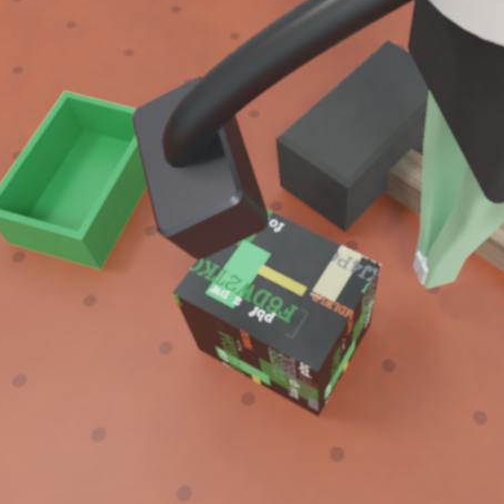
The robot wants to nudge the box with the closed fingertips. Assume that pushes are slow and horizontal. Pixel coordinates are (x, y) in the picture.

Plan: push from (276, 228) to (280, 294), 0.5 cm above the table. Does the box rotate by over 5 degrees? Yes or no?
Yes
